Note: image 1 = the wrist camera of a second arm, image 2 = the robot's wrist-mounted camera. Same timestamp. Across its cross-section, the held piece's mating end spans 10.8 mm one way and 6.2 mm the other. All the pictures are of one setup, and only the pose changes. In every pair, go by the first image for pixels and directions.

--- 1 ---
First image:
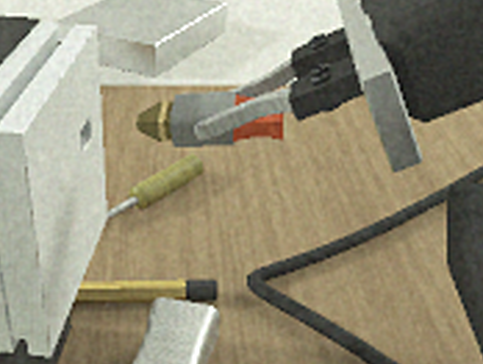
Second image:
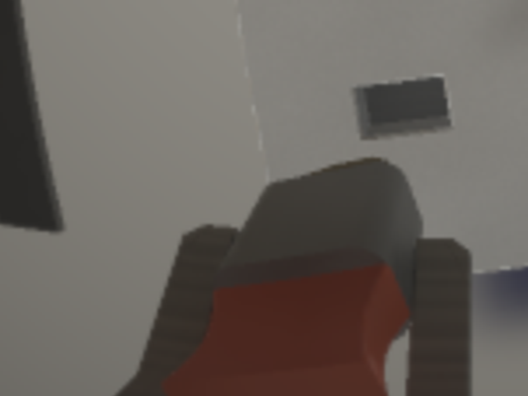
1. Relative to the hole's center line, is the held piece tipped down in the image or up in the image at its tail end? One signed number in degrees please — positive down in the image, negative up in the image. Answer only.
-7
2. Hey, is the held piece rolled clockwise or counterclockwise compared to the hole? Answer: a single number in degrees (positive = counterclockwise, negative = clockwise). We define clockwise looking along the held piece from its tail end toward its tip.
7
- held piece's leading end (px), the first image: (137, 122)
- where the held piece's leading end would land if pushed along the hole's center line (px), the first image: (88, 118)
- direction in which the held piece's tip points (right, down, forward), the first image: [-0.98, 0.00, 0.19]

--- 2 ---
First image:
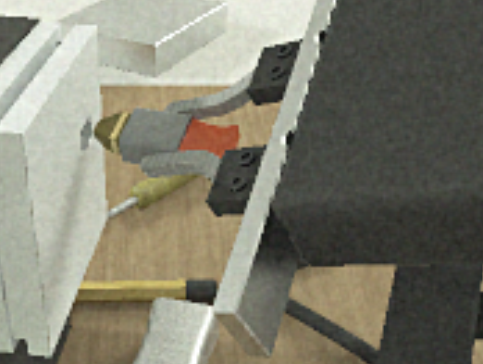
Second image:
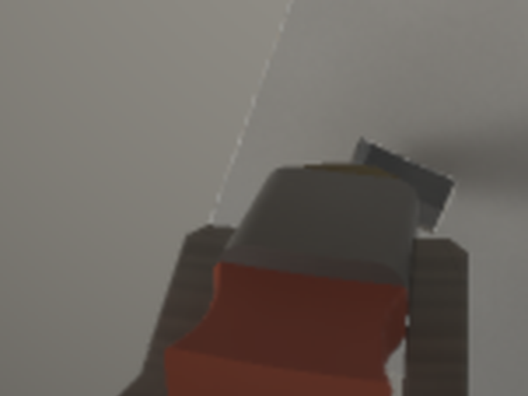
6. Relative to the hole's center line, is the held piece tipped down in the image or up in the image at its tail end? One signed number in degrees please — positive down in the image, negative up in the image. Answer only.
4
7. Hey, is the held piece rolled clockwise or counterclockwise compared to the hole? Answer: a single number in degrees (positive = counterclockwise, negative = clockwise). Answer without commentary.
17
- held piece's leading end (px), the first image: (96, 129)
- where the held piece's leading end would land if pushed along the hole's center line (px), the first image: (89, 128)
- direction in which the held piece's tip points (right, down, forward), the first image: [-0.94, -0.21, 0.28]

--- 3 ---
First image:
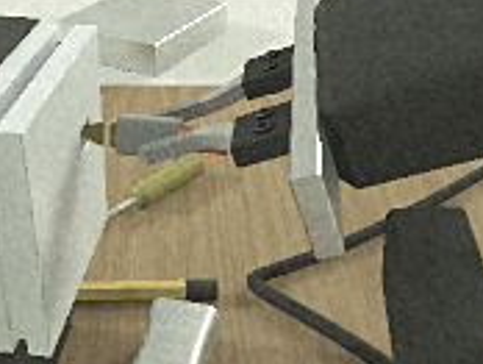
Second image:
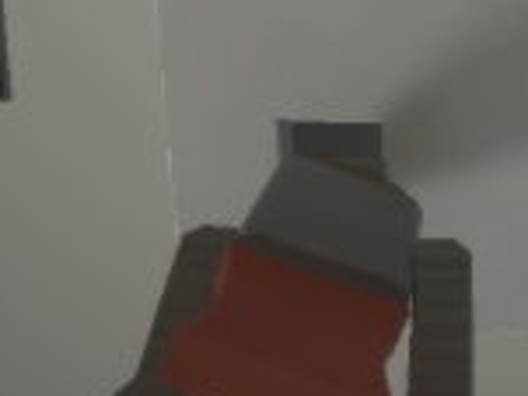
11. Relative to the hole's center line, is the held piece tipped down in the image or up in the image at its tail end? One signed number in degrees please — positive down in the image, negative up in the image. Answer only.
0
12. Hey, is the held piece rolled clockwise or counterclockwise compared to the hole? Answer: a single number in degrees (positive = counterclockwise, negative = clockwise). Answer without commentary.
-20
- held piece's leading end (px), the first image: (83, 130)
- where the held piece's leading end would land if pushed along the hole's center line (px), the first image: (83, 130)
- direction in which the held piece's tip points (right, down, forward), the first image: [-0.99, -0.10, 0.12]
